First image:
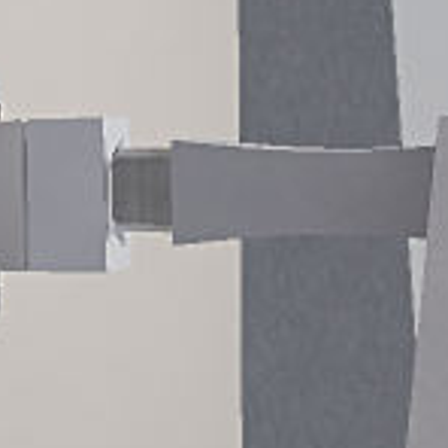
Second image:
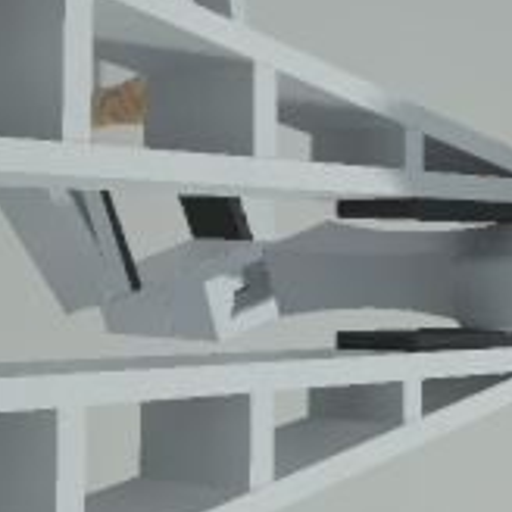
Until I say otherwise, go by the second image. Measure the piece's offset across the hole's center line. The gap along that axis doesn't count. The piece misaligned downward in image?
No
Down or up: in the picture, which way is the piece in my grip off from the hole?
up
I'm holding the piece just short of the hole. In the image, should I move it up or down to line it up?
down
